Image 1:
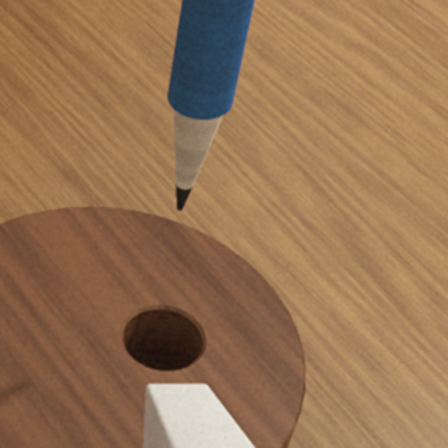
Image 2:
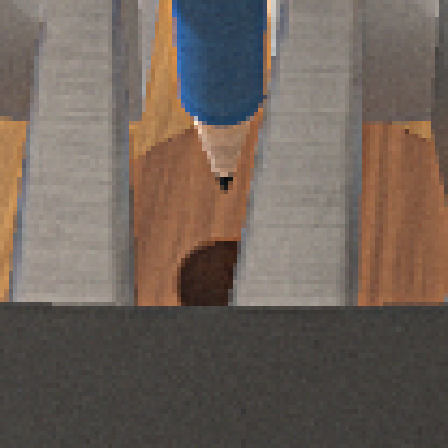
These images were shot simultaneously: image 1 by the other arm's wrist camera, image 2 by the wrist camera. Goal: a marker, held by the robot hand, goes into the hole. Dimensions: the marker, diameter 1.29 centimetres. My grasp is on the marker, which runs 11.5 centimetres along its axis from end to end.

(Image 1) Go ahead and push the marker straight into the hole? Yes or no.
Yes. It's lined up and straight, so push it straight in.
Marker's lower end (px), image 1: (179, 208)
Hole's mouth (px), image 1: (163, 337)
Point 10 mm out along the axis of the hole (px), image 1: (168, 311)
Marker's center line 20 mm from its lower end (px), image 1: (192, 137)
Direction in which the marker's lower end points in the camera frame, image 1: [0.00, 0.63, 0.78]
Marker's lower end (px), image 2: (225, 188)
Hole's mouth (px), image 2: (228, 282)
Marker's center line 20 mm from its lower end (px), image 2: (223, 125)
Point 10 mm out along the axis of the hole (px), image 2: (227, 260)
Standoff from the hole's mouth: 42.3 mm
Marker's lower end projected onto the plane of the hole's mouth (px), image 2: (227, 293)
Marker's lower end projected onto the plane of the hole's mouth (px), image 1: (156, 331)
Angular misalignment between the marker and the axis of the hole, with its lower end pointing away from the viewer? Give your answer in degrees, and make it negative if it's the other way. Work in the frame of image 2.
0
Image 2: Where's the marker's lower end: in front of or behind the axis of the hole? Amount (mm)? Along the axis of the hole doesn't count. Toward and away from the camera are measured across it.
In front, 2.4 mm
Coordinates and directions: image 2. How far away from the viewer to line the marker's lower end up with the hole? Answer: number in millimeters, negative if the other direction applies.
2.4
